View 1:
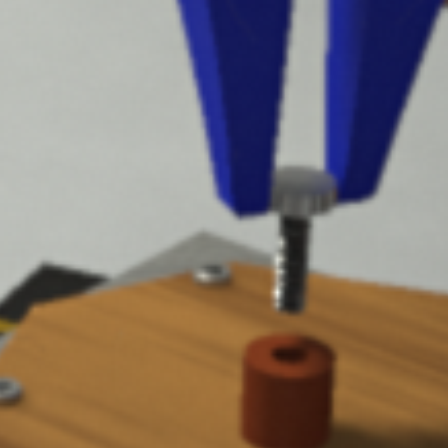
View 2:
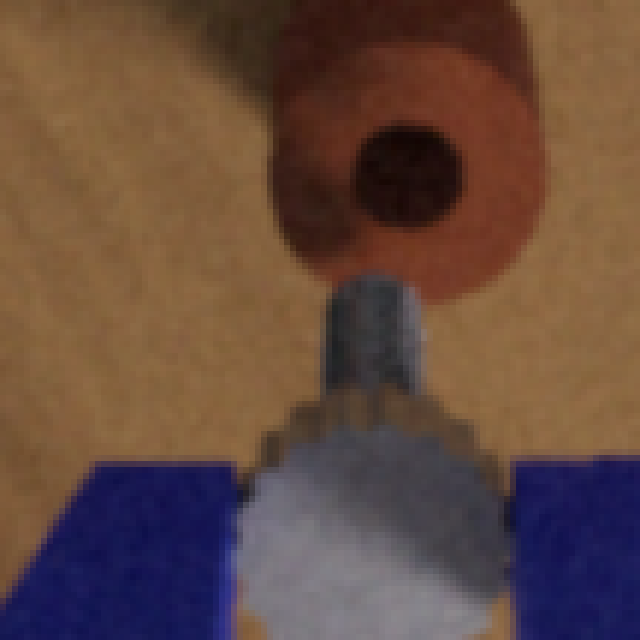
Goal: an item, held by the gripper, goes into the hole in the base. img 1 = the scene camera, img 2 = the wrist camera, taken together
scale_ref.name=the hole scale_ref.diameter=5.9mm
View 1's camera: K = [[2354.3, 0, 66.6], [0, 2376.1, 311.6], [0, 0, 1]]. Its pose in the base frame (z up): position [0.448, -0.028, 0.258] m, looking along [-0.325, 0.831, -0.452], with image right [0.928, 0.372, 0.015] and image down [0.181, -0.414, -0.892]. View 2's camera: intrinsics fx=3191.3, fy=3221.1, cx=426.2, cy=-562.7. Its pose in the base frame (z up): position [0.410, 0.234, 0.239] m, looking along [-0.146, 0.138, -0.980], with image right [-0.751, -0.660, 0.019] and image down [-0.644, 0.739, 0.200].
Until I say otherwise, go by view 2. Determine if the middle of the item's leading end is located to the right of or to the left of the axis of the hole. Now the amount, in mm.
1.9 mm left

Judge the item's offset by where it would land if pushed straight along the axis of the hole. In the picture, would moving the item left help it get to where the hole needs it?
No
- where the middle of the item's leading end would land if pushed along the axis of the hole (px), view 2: [371, 266]
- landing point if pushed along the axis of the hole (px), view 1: [287, 339]
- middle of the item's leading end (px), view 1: [289, 308]
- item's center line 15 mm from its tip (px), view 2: [372, 476]
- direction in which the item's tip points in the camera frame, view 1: [-0.02, 0.89, 0.45]
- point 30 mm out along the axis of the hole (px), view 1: [301, 174]
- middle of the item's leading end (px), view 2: [372, 316]
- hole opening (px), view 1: [289, 354]
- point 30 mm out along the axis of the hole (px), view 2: [417, 489]

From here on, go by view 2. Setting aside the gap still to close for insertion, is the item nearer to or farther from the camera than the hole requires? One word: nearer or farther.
farther
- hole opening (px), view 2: [407, 177]
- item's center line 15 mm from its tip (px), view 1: [295, 219]

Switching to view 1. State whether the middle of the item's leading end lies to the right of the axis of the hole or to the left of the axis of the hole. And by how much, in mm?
0.5 mm left

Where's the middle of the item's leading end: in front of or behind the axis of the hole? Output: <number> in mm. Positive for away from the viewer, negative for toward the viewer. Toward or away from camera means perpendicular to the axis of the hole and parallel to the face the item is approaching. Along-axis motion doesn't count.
5.1
